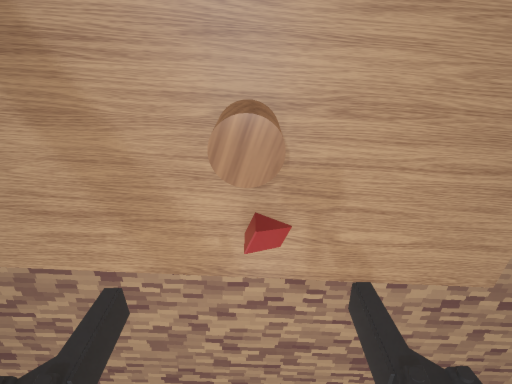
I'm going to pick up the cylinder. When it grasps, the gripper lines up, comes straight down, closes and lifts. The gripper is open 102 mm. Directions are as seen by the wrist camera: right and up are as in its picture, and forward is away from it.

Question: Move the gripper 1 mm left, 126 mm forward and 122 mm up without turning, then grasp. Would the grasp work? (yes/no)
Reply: no

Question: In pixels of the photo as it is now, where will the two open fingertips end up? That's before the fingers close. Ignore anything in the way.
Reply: [189, 110] and [303, 107]

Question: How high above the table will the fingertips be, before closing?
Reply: 29 mm
